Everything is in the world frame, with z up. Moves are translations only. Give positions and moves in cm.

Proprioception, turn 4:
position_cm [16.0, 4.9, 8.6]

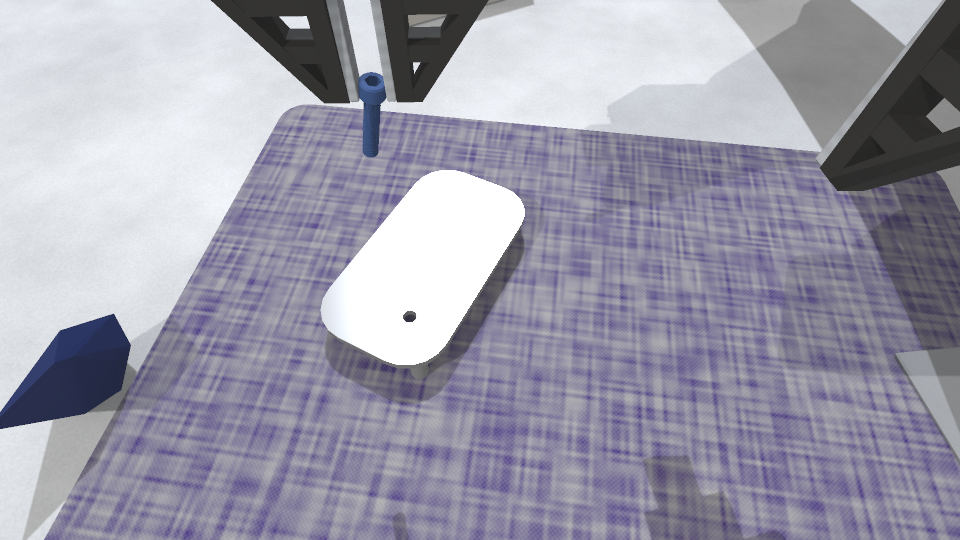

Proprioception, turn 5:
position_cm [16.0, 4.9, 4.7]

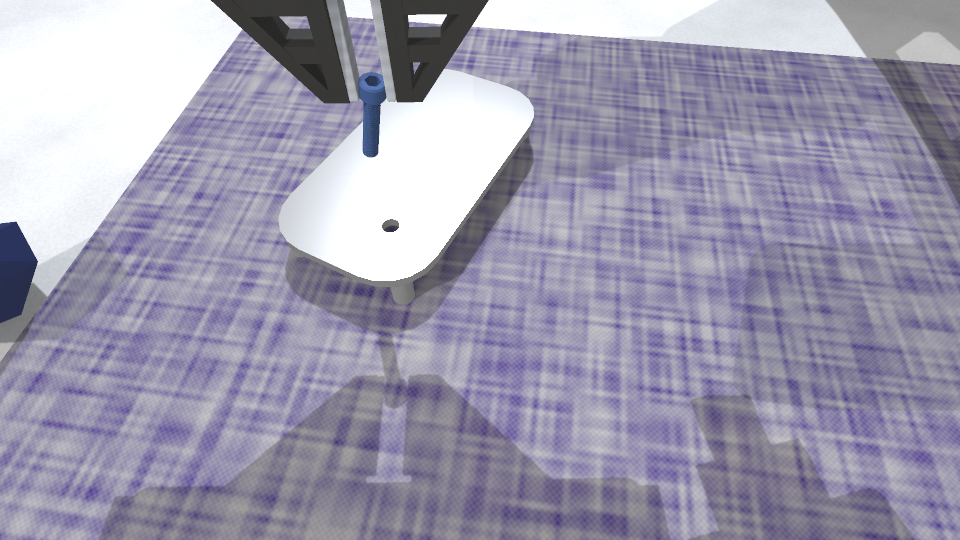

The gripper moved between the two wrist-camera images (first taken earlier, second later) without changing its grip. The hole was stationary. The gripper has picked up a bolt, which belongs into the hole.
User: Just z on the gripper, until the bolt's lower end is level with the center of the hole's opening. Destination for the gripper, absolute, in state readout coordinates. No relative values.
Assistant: [16.0, 4.9, 2.4]
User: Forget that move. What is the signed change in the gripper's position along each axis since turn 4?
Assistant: [0.0, 0.0, -3.9]
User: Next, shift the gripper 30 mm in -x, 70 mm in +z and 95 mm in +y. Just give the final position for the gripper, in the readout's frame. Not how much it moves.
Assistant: [13.0, 14.4, 11.7]
